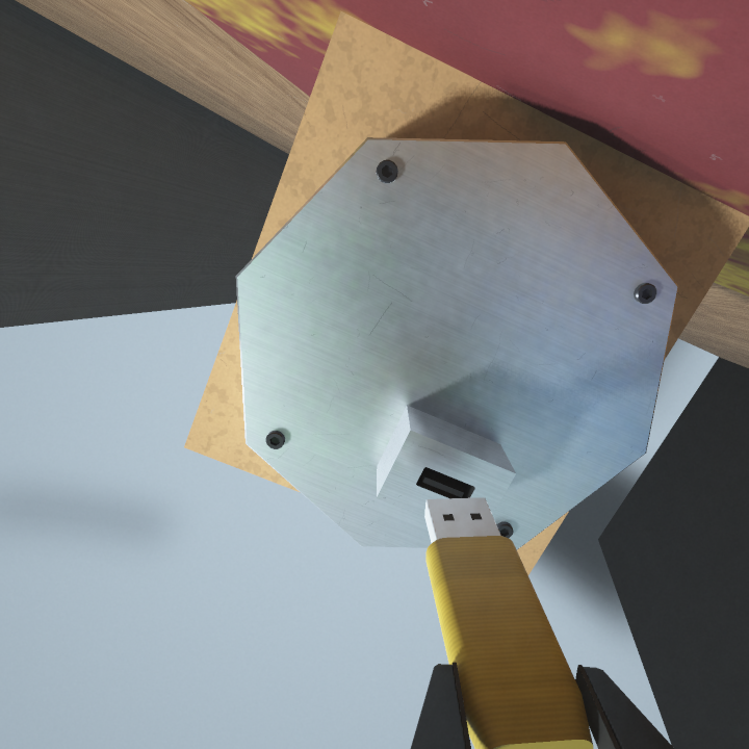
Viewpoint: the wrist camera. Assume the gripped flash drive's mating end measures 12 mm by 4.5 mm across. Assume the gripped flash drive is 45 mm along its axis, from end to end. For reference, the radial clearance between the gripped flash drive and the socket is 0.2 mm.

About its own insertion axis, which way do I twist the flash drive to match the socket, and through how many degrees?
Clockwise, through 23 degrees.
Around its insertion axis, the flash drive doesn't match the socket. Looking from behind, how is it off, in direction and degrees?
Counter-clockwise by 23°
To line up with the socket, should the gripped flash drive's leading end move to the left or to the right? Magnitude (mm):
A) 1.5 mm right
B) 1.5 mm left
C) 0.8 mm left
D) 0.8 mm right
C
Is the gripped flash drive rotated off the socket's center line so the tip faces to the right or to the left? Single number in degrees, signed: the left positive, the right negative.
3
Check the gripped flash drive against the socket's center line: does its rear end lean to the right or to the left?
right
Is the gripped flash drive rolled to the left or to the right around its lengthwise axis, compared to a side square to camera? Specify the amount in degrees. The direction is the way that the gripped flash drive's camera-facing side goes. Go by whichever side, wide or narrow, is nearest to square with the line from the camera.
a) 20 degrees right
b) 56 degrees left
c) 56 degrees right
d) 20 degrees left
a
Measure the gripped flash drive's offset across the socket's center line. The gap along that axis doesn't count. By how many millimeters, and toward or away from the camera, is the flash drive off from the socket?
0.9 mm toward the camera.
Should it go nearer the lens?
No
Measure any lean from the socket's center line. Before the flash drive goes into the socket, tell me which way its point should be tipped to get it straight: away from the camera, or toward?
Away
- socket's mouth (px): [445, 486]
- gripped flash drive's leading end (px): [454, 506]
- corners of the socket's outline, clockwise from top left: [425, 466], [476, 487], [465, 505], [415, 484]
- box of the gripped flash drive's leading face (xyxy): [424, 496, 485, 516]
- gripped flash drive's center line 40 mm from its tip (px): [523, 711]
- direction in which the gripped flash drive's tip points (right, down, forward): [-0.08, -0.41, 0.91]
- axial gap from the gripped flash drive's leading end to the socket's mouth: 10.0 mm
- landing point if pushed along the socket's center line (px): [448, 481]
